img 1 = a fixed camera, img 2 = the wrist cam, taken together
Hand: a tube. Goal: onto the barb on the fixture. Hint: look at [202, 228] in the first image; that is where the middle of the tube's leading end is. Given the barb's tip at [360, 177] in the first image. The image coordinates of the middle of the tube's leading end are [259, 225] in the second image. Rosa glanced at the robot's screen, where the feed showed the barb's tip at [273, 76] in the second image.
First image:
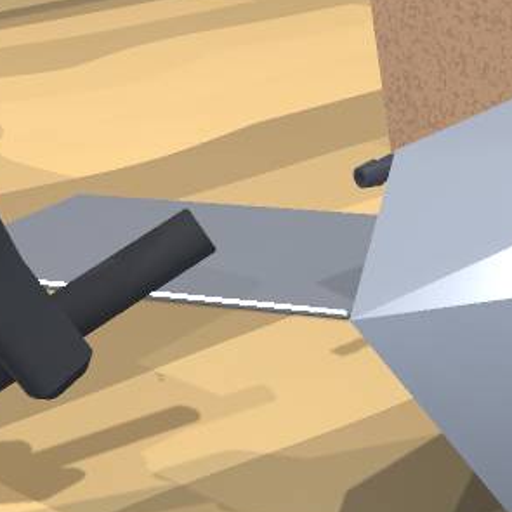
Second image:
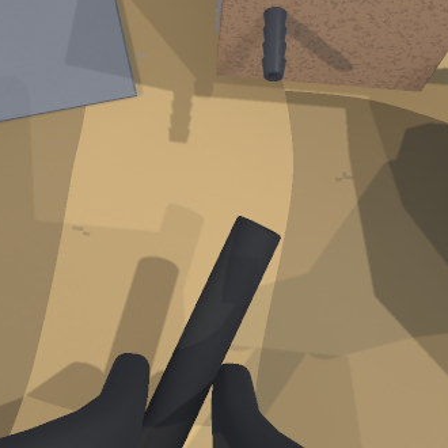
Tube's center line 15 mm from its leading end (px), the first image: [105, 291]
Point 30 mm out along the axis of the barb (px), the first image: [182, 236]
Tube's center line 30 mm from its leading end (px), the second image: [173, 409]
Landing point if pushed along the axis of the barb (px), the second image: [265, 76]
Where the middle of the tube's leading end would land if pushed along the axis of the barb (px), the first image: [354, 178]

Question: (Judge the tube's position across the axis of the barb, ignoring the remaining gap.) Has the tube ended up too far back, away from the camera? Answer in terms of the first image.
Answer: Yes

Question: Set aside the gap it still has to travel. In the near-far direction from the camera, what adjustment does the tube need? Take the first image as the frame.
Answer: Move it nearer the camera.

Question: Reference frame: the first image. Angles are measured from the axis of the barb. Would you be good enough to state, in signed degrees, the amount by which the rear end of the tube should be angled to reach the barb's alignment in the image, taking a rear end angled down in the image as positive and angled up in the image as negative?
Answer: -15.0°

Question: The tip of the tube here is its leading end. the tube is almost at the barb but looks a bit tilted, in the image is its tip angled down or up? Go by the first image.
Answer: its tip is angled up.

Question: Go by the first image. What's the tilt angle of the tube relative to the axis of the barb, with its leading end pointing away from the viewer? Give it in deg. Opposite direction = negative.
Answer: -28.4

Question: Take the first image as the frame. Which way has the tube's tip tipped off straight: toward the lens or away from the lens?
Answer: Toward the lens, by 28.4°.

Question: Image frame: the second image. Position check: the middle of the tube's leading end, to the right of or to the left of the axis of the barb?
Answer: Left

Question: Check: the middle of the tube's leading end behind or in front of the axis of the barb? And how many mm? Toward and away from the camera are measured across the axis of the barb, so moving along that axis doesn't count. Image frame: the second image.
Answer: Behind, 0.1 mm

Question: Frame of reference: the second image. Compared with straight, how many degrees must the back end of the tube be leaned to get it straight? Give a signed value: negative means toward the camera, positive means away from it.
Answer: -22.5°

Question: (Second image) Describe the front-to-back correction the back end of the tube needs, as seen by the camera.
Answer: Leaning toward the camera
